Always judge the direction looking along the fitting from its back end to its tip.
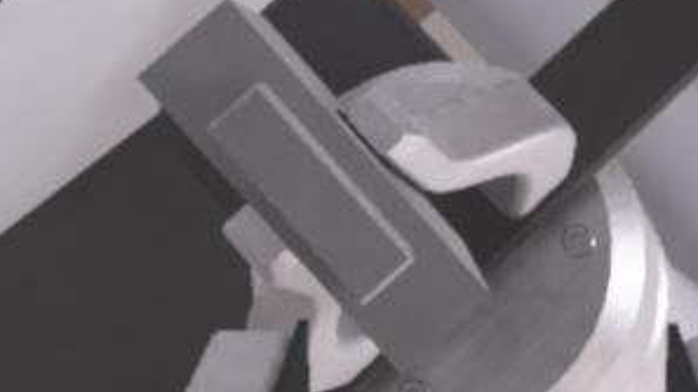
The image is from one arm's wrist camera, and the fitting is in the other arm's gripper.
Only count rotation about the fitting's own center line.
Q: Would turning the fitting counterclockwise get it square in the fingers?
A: no

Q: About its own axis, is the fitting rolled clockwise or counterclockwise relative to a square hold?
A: counterclockwise
